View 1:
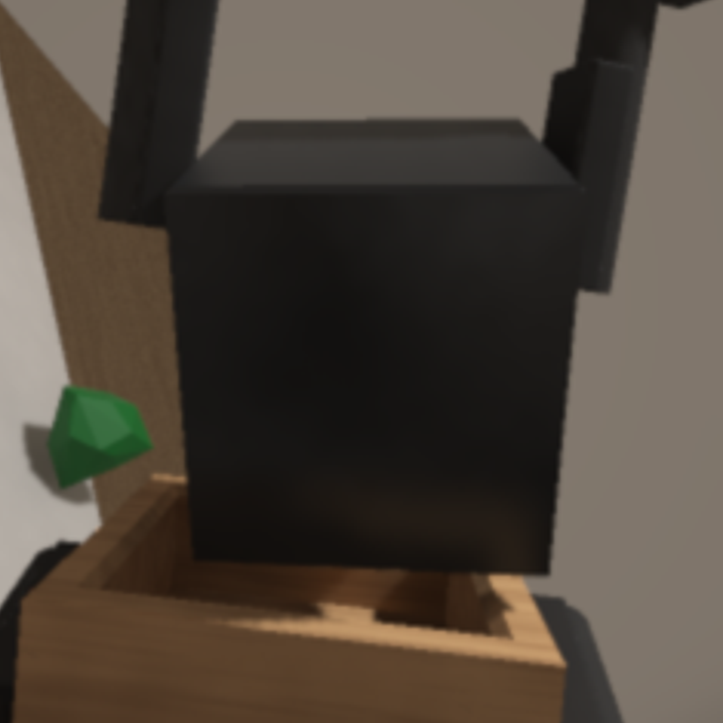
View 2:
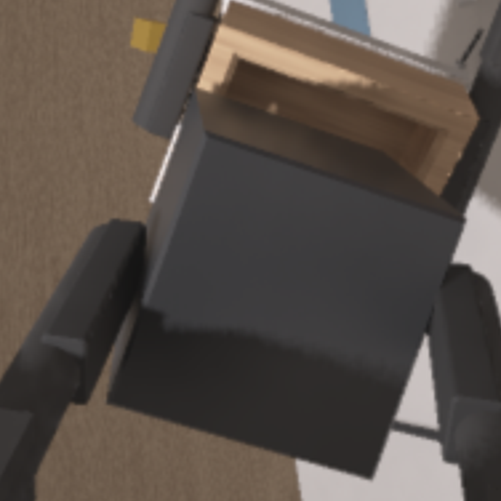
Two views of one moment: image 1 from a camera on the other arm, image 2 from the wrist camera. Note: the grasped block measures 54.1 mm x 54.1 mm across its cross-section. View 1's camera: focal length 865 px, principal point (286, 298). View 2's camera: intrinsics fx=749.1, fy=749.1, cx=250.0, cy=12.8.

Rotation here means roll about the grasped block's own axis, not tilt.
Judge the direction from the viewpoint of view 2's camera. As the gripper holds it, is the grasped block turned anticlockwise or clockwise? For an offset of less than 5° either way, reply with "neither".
clockwise
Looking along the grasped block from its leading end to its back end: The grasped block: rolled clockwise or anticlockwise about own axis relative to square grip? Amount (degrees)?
15° anticlockwise
